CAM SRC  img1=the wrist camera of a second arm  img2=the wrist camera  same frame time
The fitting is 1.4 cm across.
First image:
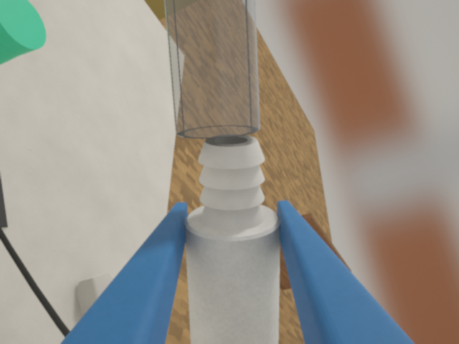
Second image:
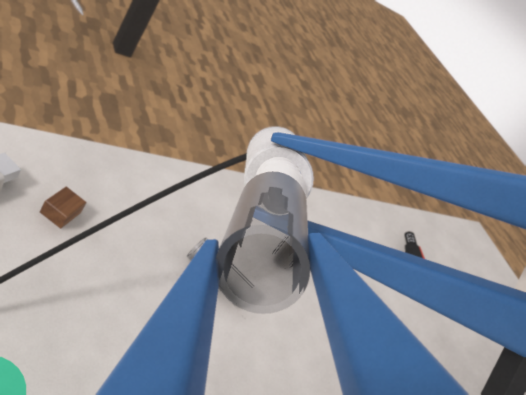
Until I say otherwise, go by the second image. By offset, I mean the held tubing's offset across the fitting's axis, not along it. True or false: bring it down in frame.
False
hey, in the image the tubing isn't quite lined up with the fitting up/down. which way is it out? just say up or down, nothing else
down
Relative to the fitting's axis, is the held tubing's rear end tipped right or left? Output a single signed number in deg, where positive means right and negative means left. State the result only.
-4
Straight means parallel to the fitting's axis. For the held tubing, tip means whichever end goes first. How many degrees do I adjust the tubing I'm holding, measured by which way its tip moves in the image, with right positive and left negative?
-4°
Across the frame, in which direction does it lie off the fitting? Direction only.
left
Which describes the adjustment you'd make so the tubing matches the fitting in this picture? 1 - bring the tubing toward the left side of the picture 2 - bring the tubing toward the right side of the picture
2
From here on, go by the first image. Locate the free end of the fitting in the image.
(231, 140)
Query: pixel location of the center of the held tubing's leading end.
(218, 131)
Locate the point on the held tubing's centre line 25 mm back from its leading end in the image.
(210, 4)
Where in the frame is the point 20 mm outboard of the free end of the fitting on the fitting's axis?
(229, 39)
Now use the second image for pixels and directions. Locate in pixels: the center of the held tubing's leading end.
(273, 203)
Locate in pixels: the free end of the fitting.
(280, 194)
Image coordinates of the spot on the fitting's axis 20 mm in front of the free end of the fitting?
(284, 215)
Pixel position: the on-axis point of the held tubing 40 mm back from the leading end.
(263, 261)
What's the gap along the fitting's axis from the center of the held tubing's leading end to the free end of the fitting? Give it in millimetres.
1.6 mm
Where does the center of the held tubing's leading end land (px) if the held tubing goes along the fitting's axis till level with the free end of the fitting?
(273, 202)
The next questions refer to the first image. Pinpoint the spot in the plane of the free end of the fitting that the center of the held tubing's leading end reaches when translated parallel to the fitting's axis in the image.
(218, 139)
